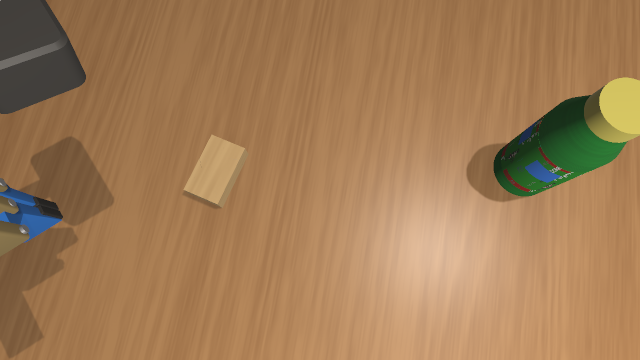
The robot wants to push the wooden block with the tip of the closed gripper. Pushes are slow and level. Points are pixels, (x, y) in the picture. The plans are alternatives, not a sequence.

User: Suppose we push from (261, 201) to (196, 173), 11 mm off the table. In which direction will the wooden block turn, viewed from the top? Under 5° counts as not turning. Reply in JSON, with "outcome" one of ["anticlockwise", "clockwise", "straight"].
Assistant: {"outcome": "clockwise"}

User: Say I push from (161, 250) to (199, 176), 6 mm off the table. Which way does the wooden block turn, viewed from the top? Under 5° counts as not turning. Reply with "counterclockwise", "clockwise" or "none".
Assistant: clockwise

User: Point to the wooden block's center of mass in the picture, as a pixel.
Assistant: (217, 171)

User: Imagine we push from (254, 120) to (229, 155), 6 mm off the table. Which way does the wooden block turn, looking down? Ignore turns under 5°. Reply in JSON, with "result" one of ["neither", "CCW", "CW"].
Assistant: {"result": "neither"}

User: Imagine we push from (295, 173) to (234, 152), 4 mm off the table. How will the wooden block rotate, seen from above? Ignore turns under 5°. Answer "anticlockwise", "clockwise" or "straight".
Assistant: anticlockwise

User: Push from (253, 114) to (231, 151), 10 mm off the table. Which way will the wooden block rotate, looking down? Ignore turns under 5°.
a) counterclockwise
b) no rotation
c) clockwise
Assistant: b

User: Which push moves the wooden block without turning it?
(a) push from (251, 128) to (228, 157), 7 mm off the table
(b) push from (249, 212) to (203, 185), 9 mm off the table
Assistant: (a)
